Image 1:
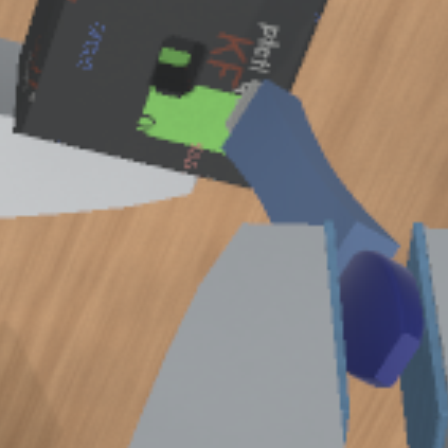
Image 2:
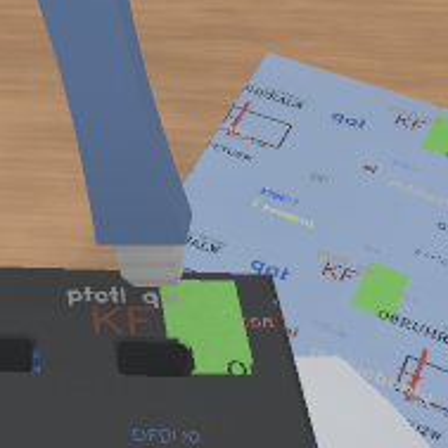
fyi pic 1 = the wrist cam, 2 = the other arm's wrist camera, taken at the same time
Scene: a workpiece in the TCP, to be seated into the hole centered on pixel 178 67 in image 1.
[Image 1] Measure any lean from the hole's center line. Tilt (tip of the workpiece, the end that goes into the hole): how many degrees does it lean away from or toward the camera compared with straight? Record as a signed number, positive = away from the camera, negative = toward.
15°
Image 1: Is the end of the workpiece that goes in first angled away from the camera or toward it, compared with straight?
away
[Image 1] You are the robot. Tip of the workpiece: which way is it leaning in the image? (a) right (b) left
b
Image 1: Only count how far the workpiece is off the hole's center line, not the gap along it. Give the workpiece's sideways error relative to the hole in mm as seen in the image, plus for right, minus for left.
+7.0 mm
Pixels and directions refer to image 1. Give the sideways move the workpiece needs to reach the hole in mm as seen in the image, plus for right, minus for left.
-7.0 mm
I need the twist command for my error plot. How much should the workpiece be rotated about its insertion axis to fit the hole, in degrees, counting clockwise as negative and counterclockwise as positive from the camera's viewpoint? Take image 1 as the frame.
16°
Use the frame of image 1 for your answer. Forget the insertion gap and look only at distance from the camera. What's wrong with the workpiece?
Too far from the camera.
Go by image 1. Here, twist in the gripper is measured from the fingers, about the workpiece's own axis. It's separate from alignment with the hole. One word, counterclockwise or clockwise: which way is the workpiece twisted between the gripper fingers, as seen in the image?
clockwise
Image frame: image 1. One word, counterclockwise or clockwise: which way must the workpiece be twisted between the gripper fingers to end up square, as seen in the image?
counterclockwise
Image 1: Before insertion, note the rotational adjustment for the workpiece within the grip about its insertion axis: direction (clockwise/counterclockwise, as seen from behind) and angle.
Counterclockwise, 30°
